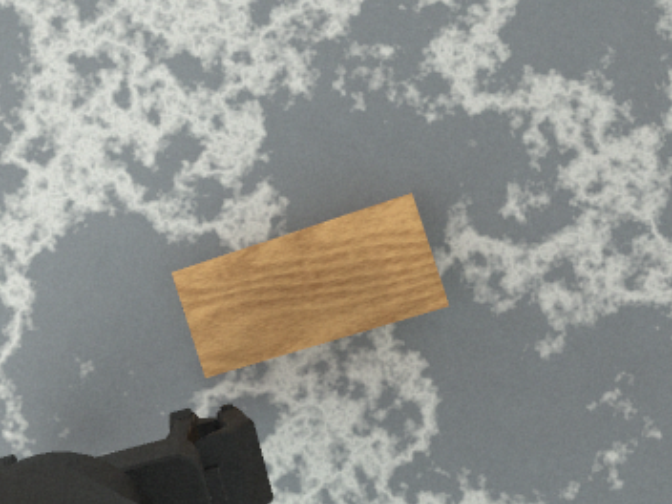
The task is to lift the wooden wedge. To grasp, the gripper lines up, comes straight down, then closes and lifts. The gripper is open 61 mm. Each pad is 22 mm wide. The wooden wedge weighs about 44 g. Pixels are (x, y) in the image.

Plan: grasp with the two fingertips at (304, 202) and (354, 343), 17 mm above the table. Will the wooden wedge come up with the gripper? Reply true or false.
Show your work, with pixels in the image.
Way in: clear.
The fingers overlap it by 5 mm from their tips.
Width at the pads: 46 mm
Once gripped, the pads press on it head-on.
Weight: about 44 g
Center of mass: (333, 279), 0 mm horizontally from the middle of where it's gripped
The pads can hold that.
Answer: true
